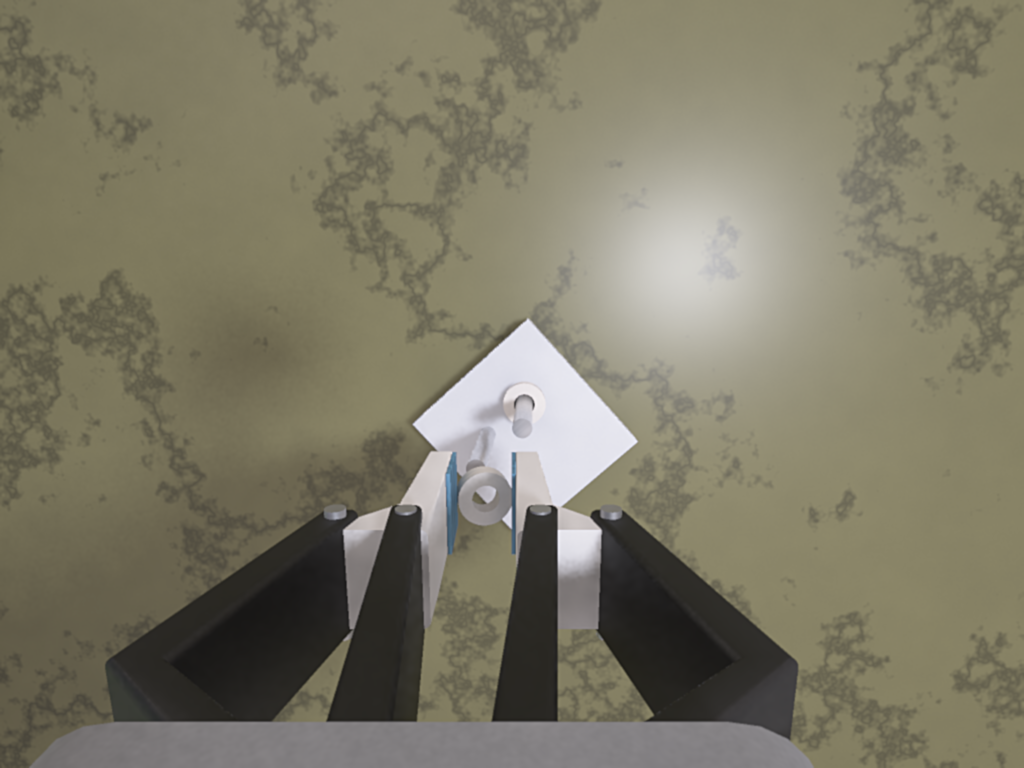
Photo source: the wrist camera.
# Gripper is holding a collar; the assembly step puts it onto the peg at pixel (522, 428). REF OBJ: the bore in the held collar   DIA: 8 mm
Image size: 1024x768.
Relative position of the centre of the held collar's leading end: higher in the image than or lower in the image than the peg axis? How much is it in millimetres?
Lower, 17.8 mm

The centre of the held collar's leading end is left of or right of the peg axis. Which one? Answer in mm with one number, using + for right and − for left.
-11.7

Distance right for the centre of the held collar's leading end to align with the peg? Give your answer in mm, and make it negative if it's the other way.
11.7

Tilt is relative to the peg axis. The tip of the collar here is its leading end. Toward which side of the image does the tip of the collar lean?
Left

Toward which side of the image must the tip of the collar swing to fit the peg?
Right
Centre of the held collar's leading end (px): (482, 491)
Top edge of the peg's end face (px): (522, 418)
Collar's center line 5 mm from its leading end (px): (485, 497)
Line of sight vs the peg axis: 12.1 deg
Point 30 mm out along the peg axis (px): (520, 452)
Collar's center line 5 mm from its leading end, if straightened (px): (481, 497)
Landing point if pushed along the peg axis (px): (484, 483)
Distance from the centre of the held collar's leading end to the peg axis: 21.3 mm
